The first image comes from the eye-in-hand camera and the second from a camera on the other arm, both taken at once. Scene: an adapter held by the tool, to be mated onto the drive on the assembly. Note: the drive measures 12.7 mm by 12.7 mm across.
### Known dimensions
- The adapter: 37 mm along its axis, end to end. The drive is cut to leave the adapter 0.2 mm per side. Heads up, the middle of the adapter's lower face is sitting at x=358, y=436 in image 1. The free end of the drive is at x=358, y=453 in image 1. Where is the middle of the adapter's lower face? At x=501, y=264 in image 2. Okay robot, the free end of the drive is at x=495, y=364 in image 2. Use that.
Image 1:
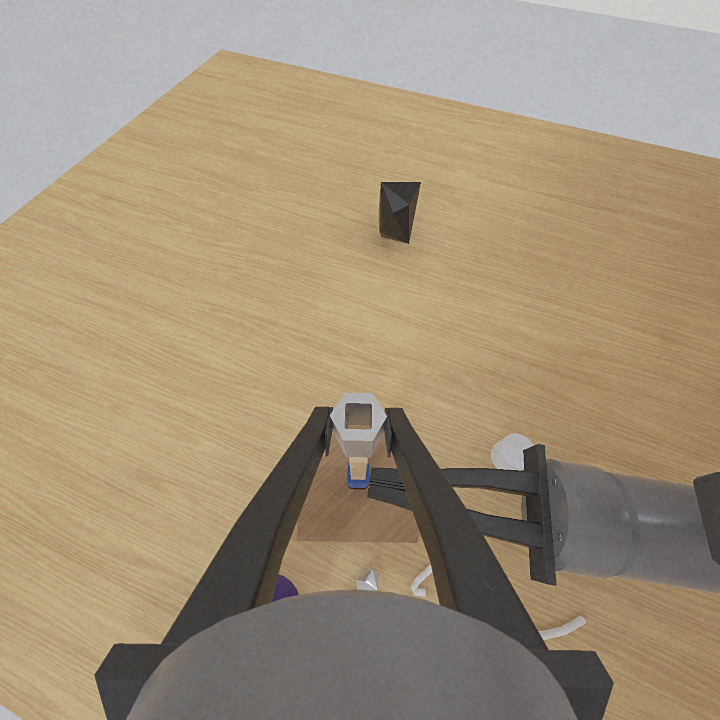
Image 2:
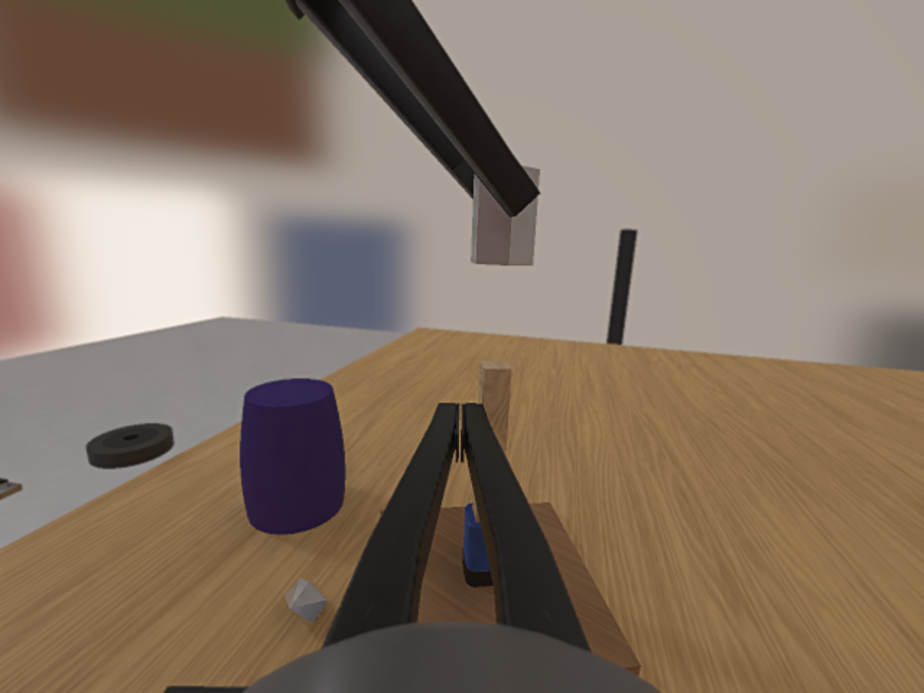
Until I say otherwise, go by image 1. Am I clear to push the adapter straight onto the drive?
Yes. It's lined up and straight, so push it straight on.

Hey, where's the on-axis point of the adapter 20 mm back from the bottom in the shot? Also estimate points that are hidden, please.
x=358, y=426

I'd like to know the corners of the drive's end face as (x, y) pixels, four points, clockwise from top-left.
x=349, y=443, x=367, y=444, x=367, y=462, x=349, y=462

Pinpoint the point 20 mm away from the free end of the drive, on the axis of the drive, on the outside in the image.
x=358, y=446

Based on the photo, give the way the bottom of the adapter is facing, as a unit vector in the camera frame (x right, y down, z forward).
[0.00, 0.46, 0.89]

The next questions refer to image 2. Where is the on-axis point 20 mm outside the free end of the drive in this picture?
x=498, y=321

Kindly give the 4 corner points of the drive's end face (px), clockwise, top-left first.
x=479, y=360, x=505, y=360, x=512, y=368, x=484, y=368

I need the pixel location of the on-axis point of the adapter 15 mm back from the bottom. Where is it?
x=503, y=227

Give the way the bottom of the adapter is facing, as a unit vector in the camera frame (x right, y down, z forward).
[-0.03, 0.97, 0.23]

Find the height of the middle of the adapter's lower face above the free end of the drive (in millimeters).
44.7

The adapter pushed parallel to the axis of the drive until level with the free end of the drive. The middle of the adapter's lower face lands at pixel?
x=495, y=364

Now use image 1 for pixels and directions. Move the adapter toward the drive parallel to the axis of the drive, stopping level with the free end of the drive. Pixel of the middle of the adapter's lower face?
x=358, y=453
